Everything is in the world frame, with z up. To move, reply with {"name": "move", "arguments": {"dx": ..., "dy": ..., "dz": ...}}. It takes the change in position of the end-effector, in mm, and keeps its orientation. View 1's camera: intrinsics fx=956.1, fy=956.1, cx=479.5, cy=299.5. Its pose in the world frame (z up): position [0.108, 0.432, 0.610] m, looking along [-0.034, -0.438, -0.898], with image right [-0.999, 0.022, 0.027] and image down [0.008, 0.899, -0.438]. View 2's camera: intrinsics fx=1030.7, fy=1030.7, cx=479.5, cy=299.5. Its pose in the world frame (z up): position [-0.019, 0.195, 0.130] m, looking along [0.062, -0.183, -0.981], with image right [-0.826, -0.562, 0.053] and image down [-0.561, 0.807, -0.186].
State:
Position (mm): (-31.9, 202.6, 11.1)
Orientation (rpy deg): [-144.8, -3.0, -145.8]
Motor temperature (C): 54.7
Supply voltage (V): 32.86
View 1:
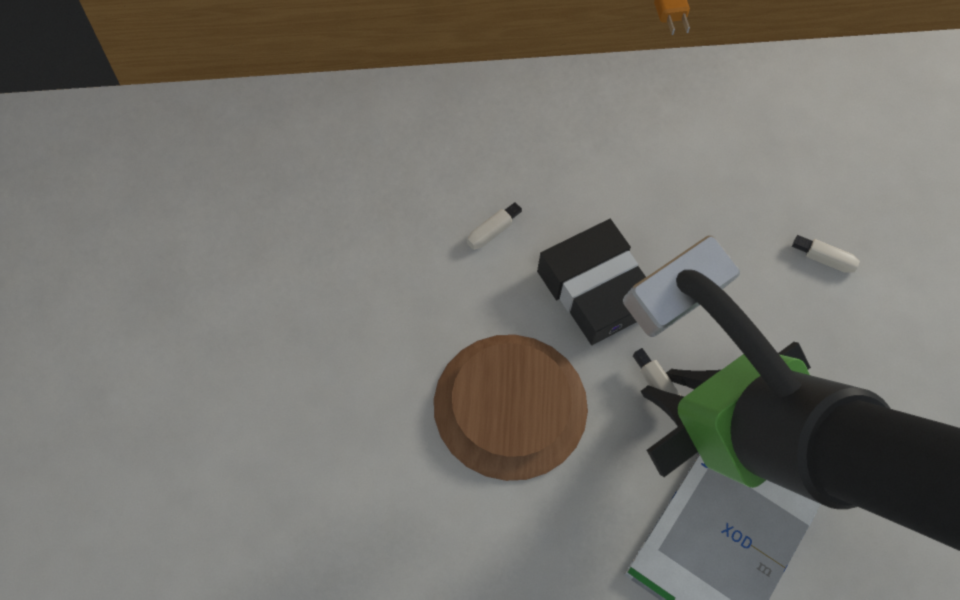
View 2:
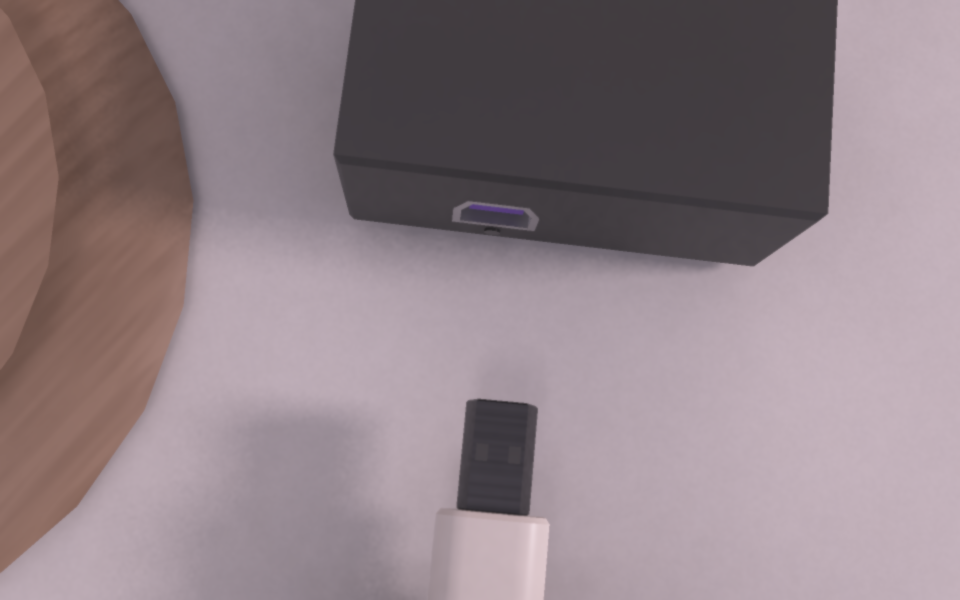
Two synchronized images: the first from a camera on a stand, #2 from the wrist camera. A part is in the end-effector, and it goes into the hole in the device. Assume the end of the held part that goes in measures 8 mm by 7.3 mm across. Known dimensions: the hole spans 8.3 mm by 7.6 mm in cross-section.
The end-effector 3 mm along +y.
{"name": "move", "arguments": {"dx": 0.0, "dy": 3.0, "dz": 0.0}}
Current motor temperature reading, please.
54.7 C
